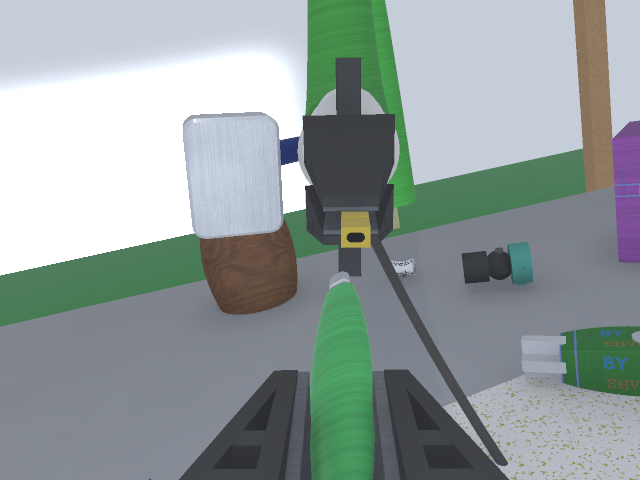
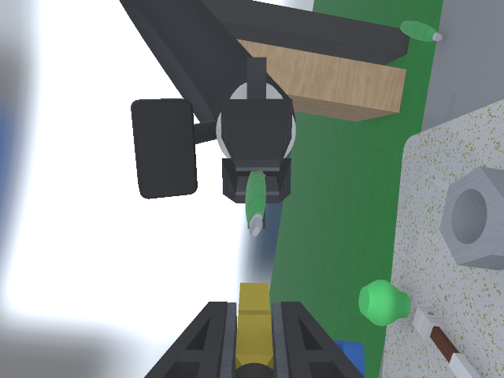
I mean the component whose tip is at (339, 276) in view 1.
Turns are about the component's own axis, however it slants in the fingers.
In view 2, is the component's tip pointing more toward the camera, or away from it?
toward
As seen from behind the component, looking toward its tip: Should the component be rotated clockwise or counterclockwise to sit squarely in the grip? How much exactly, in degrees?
clockwise, 29.3°
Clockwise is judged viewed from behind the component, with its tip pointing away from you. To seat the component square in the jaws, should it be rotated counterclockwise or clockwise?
clockwise
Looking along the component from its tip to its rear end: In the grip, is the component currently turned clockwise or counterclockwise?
clockwise
